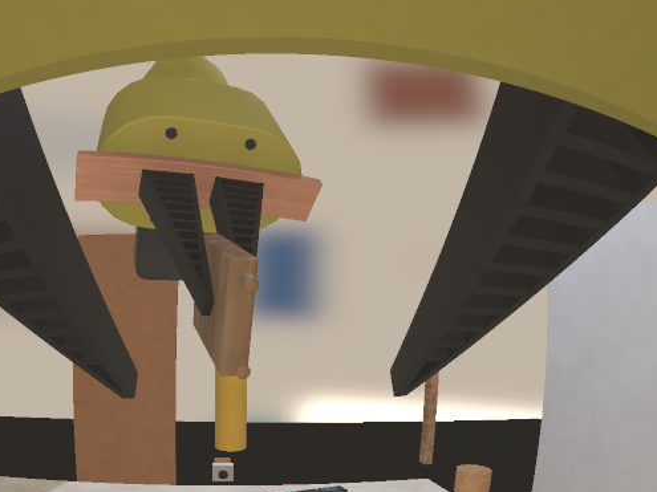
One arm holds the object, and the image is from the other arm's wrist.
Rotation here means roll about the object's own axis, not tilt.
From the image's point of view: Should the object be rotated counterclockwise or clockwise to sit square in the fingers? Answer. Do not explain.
Clockwise
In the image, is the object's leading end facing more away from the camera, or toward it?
Toward
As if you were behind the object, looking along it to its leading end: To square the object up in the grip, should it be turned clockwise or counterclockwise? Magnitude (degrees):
3.6° counterclockwise
